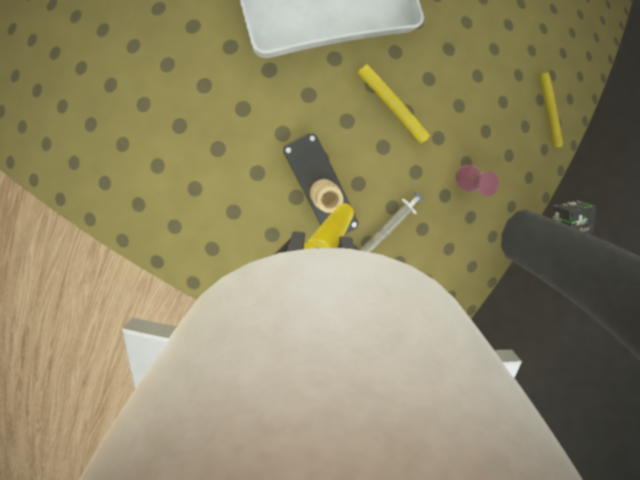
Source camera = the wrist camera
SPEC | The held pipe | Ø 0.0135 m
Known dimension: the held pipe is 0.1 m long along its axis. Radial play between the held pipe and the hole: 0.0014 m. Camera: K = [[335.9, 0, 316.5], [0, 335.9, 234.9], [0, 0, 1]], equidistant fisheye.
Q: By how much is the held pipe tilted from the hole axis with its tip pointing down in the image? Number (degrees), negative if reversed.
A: +2.3

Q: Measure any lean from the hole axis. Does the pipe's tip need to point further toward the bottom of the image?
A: No

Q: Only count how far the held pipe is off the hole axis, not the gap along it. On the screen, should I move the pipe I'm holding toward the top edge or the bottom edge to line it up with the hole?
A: bottom

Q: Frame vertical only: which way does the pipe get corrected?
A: Toward the bottom

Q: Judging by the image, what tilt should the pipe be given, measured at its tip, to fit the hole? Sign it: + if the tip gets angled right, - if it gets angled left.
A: -19.0°

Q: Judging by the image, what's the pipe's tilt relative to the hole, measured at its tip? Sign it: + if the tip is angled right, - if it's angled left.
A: 19.0°

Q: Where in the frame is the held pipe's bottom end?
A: [344, 212]

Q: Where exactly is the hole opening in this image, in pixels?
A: [330, 200]

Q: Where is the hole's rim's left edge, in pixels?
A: [321, 200]

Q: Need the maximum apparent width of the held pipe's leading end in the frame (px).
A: 19

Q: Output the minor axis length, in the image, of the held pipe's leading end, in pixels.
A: 18

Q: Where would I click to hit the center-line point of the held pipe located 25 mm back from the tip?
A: [339, 219]

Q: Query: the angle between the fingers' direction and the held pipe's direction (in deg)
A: 11.2

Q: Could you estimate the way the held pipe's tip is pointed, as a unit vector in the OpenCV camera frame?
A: [0.20, -0.25, 0.95]

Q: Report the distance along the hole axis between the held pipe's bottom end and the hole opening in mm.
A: Can't tell exactly when looking along the axis: about 39 to 70 mm. A look from the side would help.

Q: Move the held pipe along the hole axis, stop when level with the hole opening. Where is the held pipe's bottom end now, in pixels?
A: [329, 197]
